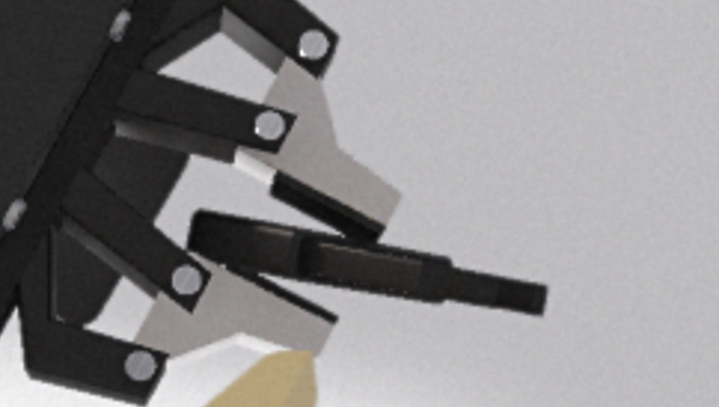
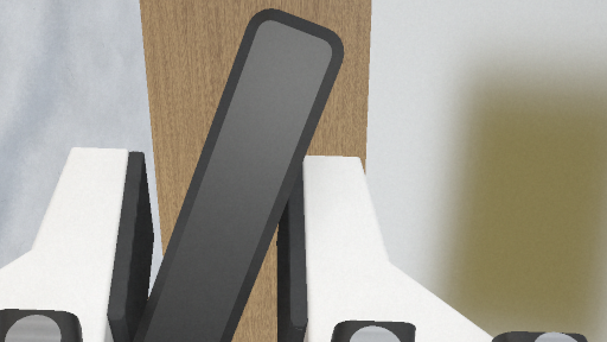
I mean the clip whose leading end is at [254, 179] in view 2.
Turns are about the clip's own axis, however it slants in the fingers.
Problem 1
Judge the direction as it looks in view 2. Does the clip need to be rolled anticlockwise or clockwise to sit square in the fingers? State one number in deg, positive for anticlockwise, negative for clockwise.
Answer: 19
